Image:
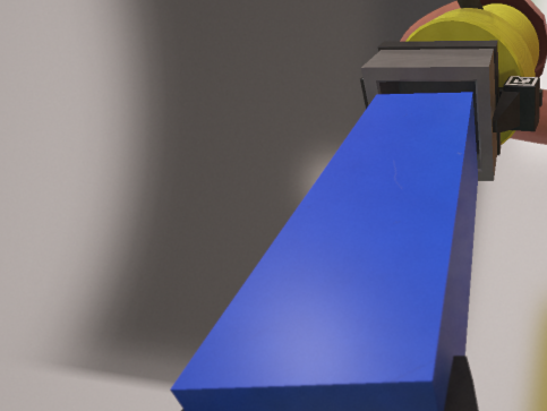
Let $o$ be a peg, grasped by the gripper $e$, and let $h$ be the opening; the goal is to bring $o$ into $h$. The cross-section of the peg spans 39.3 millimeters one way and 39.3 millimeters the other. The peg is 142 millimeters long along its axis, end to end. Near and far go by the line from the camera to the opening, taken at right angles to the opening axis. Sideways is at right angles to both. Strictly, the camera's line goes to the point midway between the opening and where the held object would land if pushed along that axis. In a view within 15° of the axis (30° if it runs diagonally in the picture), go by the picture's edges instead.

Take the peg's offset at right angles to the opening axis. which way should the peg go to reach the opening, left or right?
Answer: left
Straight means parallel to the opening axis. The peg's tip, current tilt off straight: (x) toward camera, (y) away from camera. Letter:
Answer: y
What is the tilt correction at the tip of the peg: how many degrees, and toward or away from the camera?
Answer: 2° toward the camera
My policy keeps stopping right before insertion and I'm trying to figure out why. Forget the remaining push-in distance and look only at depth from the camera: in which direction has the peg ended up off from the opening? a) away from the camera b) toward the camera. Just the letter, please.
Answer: b
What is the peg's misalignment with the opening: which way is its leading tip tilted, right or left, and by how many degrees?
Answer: Left, 3 degrees
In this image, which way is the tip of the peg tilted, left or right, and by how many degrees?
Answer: Left, 3 degrees
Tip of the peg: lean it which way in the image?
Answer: Right
